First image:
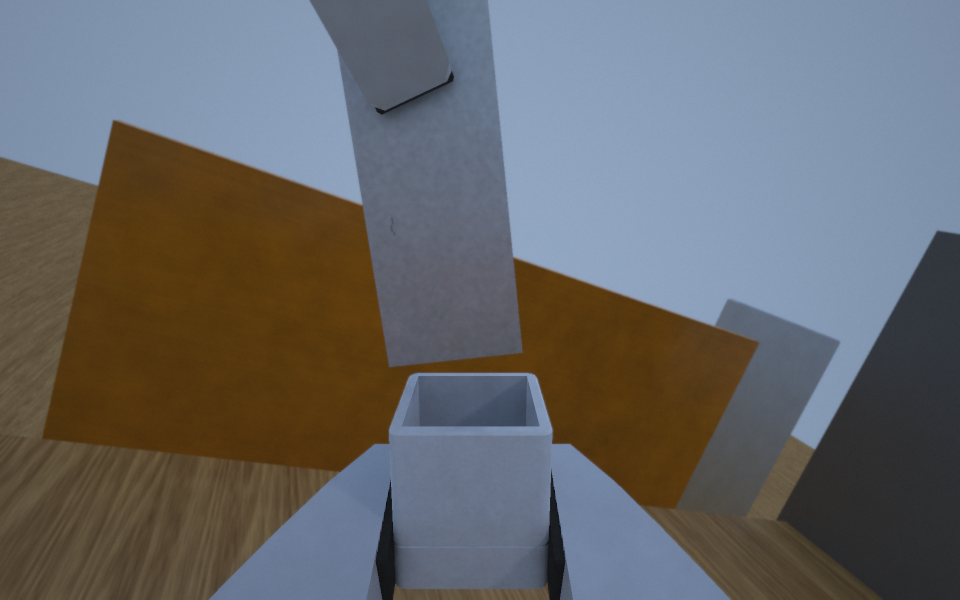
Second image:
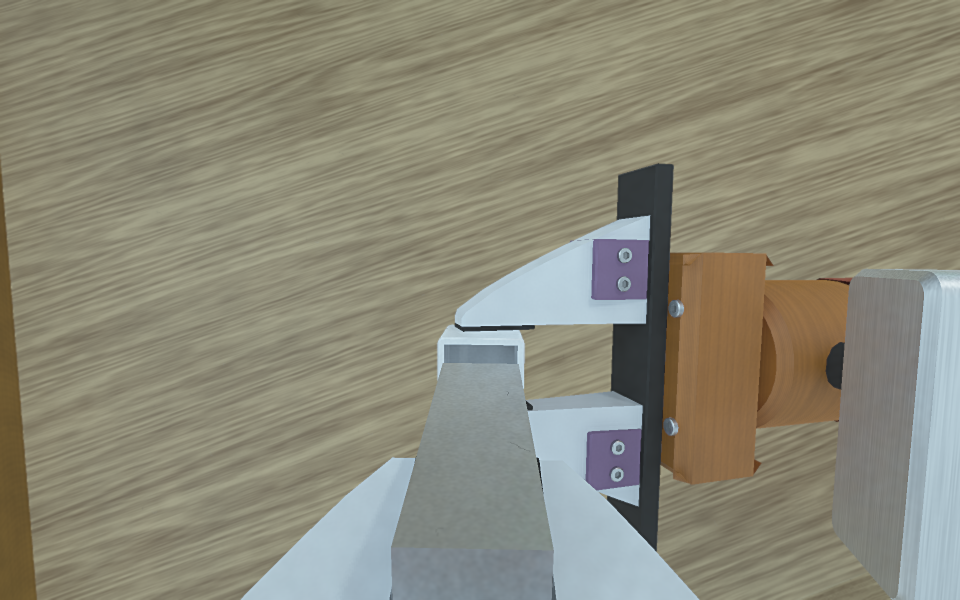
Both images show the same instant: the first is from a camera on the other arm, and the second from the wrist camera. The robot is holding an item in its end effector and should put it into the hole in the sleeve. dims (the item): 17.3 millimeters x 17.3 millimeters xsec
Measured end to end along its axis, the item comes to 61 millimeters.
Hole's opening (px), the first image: (471, 398)
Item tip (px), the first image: (458, 339)
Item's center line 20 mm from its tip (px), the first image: (440, 200)
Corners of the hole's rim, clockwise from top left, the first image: (418, 375), (526, 375), (539, 426), (401, 426)
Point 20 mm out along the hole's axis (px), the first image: (471, 266)
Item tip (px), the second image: (480, 399)
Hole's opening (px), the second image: (480, 381)
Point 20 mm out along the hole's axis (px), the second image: (478, 404)
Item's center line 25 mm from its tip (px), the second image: (478, 453)
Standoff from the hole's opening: 9.2 mm
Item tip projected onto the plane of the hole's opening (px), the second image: (481, 388)
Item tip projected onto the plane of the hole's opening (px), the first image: (459, 398)
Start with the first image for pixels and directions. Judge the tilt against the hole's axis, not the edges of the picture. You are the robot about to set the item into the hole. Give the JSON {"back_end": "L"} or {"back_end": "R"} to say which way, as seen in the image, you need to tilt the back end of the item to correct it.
{"back_end": "R"}
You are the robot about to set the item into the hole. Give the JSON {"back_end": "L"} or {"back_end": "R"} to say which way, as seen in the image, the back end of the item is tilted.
{"back_end": "L"}
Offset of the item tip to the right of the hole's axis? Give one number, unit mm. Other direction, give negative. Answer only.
-1.9
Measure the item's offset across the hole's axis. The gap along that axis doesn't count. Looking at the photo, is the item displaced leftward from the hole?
Yes
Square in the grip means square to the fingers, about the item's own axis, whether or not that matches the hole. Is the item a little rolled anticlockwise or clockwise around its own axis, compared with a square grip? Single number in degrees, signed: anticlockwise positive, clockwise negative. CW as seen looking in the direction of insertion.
0
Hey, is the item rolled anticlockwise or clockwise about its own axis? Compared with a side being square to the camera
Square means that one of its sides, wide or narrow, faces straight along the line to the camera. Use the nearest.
Clockwise
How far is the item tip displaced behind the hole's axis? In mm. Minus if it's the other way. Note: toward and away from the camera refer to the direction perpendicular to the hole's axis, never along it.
-0.1
